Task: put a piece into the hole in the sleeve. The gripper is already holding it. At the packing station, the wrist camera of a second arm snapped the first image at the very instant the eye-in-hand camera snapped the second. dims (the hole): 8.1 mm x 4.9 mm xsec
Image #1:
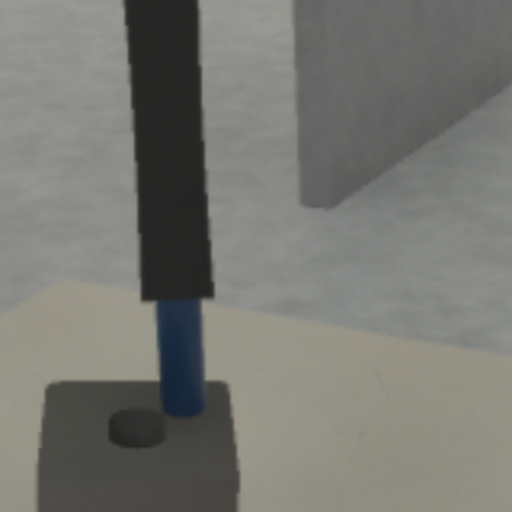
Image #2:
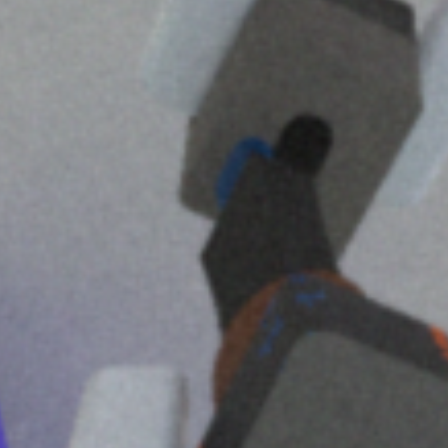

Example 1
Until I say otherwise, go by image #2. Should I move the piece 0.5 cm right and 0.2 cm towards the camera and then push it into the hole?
Not yet. Swing the piece's tail end 6° left and 7° away from the camera, pivoting on its tip. Then make that move, and guide it straight in.
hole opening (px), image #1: (137,427)
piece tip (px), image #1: (183,396)
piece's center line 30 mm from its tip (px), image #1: (166,79)
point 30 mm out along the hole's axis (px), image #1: (135,87)
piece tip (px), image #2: (243,171)
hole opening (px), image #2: (299,152)
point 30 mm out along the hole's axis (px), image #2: (295,306)
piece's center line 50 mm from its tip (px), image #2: (301,387)
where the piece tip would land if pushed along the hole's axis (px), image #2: (244,165)
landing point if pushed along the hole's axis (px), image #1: (183,410)
